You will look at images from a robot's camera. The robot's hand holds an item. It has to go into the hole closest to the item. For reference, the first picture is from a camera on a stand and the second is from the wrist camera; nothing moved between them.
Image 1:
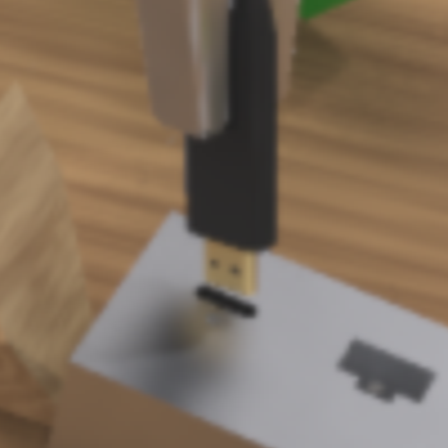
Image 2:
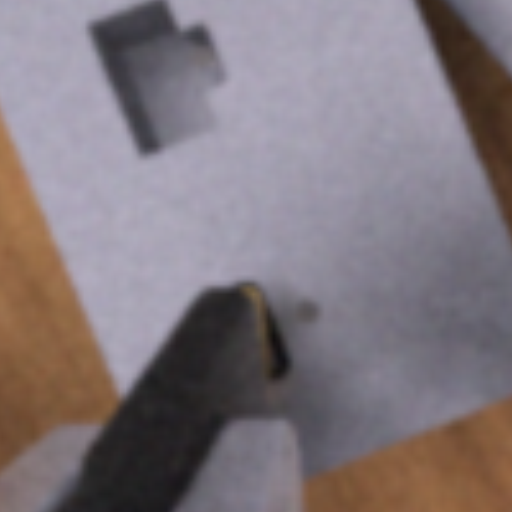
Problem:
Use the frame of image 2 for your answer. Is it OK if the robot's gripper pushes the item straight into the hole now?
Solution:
Not yet. Swing the item's tail end 5.0° right and 20.5° up in the image, pivoting on its leading end. Twist it 19.6° counterclockwise, as seen from its tail end. Then guide it straight in.
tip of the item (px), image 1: (230, 287)
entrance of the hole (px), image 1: (226, 301)
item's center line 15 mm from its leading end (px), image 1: (230, 182)
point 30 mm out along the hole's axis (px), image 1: (272, 132)
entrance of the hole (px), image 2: (259, 331)
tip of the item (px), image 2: (251, 332)
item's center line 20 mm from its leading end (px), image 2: (194, 429)
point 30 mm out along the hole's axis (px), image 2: (203, 332)
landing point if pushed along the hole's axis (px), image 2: (255, 332)
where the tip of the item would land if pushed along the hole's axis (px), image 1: (227, 300)
